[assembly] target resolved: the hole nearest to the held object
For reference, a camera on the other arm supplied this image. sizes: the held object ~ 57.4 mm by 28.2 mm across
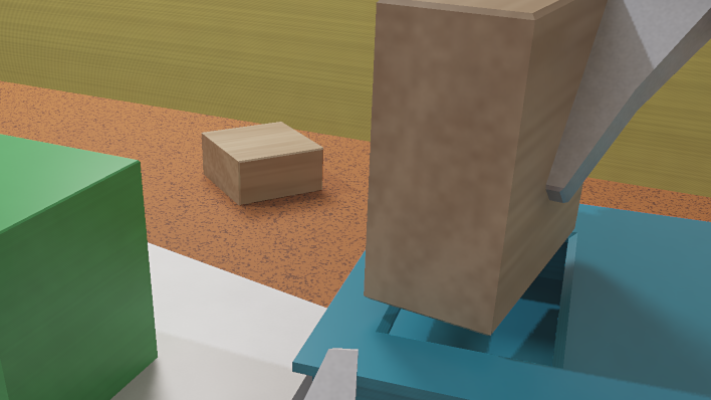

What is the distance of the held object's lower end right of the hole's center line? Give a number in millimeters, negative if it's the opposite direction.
-3.1
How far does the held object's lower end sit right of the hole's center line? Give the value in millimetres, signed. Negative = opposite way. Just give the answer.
-3.1
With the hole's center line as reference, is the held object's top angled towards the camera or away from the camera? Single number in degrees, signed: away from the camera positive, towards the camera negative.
-0.8
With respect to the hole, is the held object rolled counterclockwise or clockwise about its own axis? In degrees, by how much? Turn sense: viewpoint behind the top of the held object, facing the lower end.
Clockwise, 13.2°
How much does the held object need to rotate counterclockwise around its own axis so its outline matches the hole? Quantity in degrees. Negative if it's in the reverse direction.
+13.2
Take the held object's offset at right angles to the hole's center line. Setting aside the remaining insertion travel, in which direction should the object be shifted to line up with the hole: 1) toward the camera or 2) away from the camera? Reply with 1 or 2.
2
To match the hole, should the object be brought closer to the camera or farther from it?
Farther
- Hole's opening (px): (489, 276)
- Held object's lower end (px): (477, 262)
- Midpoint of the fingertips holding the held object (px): (481, 181)
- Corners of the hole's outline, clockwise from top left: (443, 215), (569, 234), (553, 361), (387, 328)
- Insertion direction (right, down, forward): [-0.02, 0.87, 0.49]
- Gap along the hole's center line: 4.4 mm
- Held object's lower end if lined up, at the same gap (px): (491, 259)
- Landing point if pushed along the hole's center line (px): (475, 279)
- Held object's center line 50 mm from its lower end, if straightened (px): (508, 39)
